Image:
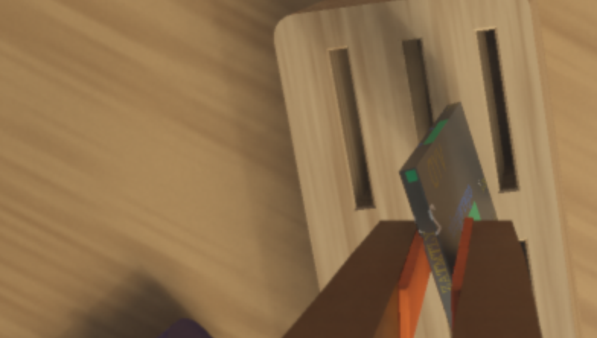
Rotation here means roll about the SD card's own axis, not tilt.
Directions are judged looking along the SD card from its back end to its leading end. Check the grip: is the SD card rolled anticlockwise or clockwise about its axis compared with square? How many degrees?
anticlockwise, 17 degrees
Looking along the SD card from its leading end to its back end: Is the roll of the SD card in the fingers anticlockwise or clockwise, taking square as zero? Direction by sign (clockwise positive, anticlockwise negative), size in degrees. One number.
17
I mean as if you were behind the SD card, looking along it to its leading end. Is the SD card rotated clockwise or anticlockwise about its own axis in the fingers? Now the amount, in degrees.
anticlockwise, 17 degrees
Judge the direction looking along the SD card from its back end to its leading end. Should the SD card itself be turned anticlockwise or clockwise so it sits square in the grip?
clockwise
